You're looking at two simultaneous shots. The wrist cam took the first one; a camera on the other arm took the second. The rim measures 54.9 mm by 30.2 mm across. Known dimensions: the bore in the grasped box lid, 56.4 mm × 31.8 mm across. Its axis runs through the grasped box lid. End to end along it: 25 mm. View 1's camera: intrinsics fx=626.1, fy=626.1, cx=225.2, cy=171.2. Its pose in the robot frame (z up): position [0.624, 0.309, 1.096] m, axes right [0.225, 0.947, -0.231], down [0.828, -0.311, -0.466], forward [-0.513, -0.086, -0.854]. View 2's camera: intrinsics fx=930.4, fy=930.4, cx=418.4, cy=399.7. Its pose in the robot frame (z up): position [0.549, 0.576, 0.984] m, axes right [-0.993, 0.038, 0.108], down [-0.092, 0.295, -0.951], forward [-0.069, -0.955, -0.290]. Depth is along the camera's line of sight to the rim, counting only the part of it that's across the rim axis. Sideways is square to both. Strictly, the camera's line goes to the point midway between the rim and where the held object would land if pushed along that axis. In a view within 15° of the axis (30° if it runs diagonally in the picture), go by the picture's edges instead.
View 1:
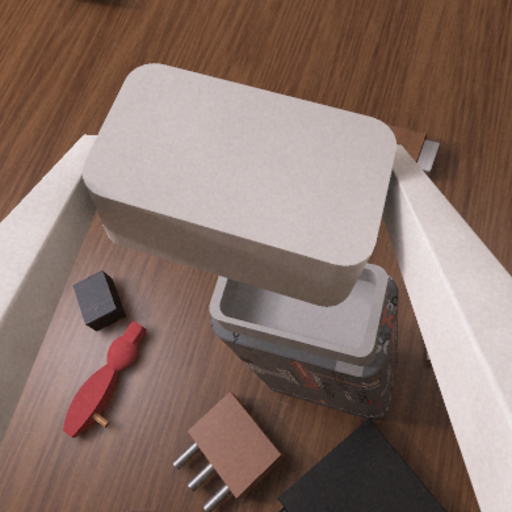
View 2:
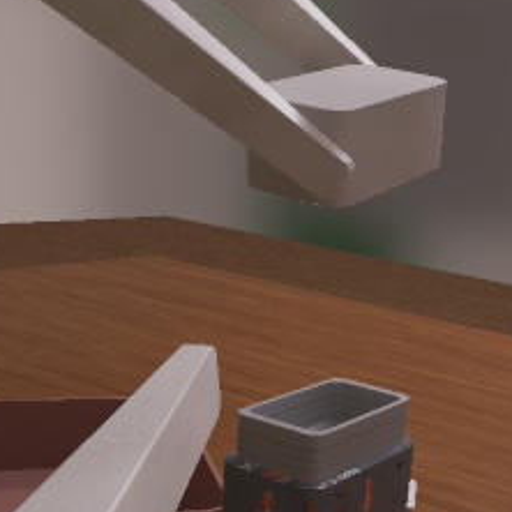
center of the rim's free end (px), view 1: (296, 292)
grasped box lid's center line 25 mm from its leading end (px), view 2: (351, 85)
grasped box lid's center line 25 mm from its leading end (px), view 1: (241, 155)

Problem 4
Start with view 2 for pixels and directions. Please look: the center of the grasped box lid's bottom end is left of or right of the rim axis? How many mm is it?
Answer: 0 mm
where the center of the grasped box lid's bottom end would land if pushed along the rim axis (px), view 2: (329, 399)
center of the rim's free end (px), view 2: (328, 404)
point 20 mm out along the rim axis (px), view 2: (333, 341)

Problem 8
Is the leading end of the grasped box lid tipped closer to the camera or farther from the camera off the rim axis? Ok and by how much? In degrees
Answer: farther, 13°

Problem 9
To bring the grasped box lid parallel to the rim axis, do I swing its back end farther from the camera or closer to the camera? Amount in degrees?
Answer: farther, 13°
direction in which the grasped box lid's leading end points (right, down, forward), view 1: [0.00, 0.49, 0.87]
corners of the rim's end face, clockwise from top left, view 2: (232, 411), (337, 376), (414, 397), (317, 437)

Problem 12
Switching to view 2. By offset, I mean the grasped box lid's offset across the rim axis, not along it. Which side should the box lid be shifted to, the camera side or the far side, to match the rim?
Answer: The camera side, 4 mm.

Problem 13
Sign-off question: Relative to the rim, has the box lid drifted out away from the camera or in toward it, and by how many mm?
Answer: Out away from the camera, 4 mm
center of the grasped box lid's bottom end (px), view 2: (348, 174)
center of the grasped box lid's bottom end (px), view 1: (239, 210)
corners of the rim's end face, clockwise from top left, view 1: (232, 234), (390, 268), (371, 360), (205, 316)

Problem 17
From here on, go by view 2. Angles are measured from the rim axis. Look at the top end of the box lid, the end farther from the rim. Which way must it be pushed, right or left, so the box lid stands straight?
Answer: Right
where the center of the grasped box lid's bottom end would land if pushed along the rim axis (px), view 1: (283, 296)
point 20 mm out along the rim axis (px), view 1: (287, 272)

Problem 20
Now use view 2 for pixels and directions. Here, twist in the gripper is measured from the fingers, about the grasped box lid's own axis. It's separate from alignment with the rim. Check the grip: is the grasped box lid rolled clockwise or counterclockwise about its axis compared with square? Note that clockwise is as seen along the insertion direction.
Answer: clockwise
